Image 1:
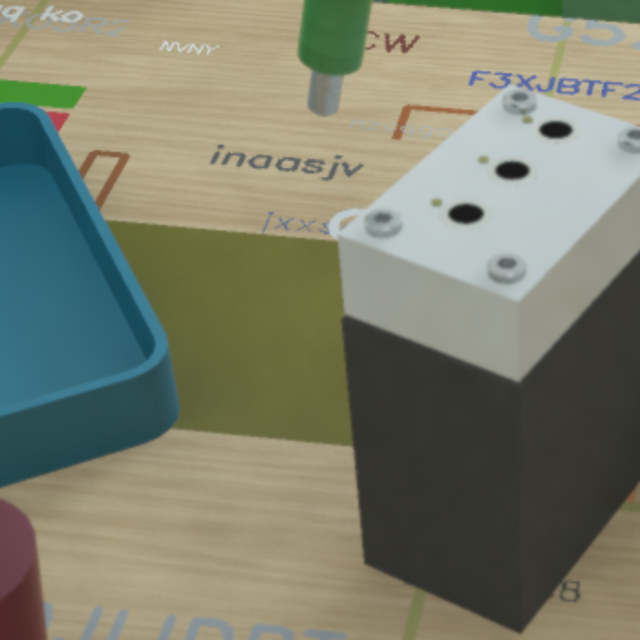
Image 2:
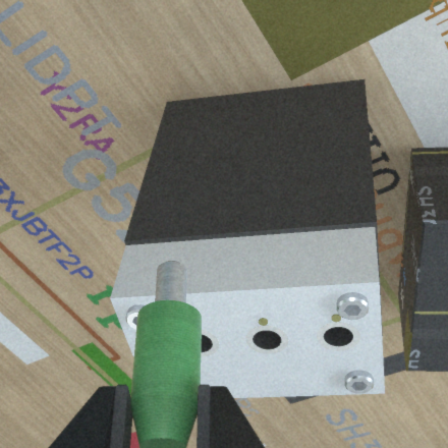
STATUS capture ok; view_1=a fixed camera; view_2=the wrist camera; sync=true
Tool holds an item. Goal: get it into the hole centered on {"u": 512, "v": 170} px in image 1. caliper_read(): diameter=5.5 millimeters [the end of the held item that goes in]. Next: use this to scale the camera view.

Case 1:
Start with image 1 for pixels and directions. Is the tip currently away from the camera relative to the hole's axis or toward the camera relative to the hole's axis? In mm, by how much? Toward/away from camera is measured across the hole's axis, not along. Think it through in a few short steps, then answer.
Image 1: tip at (322, 109), hole at (512, 170)
Image 2: tip at (172, 266), hole at (267, 339)
Let g be the gap along the axis, d the offset away from image 1's camera, and s the offset to the right in image 1
s ≈ -32.4 mm
In image 1 it looks 10.4 mm out along the axis: 0.83 g + 0.56 d + 0.04 s = 10.4
In image 2 it looks -11.8 mm out along the axis: 0.75 g - 0.48 d + 0.46 s = -11.8
Solving: g = 9.0 mm, d = 7.6 mm
Answer: 7.6 mm away

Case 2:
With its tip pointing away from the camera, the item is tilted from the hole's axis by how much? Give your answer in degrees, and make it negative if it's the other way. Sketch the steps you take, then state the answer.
If it were straight, the item would be seen about 58° from end-on
It's seen about 55° from end-on
Its tail end leans 58 - 55 = 3° toward the camera, so its tip points away from the camera
Answer: 3

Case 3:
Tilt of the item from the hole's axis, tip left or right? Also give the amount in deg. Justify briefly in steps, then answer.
Tip at (322, 109)
20 mm back along its center line: (336, 10)
If it were straight, that would be at (312, 5)
The difference has a component of 24.1 px right
At about 6.12 px/mm, that's 24.1 / 6.12 = 3.9 mm
Its tail end leans asin(3.9 / 20) = 11° that way, so its tip points left
Answer: 11° left

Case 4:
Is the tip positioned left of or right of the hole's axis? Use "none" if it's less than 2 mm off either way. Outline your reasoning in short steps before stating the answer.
Tip at (322, 109), hole at (512, 170)
Gap along the axis ≈ 8.9 mm
Pushed straight in, it lands at (326, 153)
Its miss has a component of 185.0 px left
Scale that way ≈ 5.72 px/mm
Offset = 185.0 / 5.72 = 32.3 mm
Answer: left

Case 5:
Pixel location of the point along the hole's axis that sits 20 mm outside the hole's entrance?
(511, 70)

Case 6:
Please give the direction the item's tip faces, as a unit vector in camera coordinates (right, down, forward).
[-0.23, 0.69, 0.69]

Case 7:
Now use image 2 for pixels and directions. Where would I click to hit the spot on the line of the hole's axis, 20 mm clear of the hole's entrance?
(261, 416)

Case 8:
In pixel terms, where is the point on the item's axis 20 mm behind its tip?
(167, 363)

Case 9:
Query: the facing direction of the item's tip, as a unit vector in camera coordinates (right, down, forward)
[0.00, -0.81, 0.59]

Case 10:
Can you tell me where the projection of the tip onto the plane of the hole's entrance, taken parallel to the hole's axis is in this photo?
(179, 235)

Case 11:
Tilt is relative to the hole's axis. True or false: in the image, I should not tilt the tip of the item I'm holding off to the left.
True
